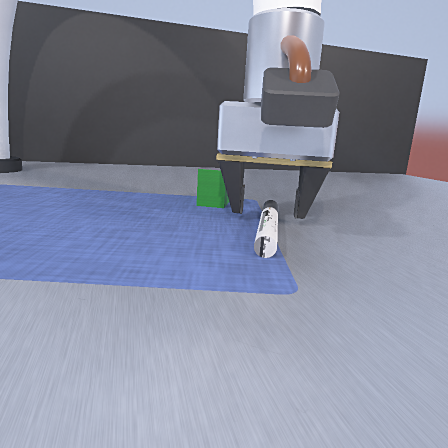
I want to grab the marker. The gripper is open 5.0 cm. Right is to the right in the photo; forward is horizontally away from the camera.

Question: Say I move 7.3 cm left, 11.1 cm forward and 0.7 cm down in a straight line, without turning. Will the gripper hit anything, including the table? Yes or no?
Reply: Yes
